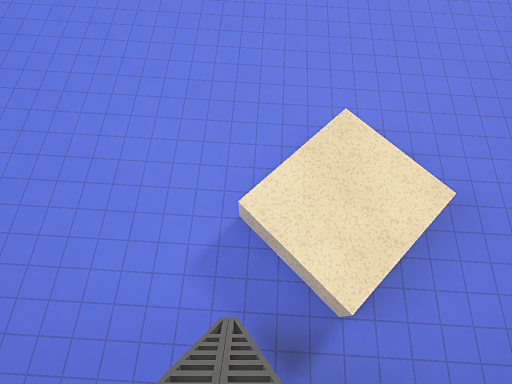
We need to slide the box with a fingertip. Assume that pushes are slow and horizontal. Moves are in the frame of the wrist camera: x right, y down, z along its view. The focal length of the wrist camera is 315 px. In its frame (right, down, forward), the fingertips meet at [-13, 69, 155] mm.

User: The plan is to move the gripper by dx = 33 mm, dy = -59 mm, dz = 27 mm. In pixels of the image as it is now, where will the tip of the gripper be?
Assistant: [289, 209]

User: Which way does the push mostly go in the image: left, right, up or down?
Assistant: up

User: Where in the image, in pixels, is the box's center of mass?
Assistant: [342, 205]

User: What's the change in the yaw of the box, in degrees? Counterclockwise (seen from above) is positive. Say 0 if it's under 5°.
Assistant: -16
